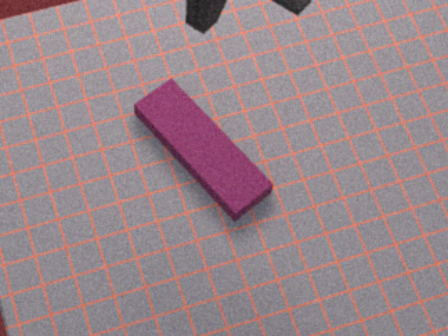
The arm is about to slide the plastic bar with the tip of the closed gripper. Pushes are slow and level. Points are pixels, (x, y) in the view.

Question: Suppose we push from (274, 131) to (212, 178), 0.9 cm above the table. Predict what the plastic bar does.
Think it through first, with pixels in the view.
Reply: In the view, it goes mostly left.
The center of mass is at (202, 148).
The push's line passes below the center of mass.
Pushing left, below the center of mass, turns it clockwise.
Answer: It slides, and turns clockwise by about 30° (seen from above).
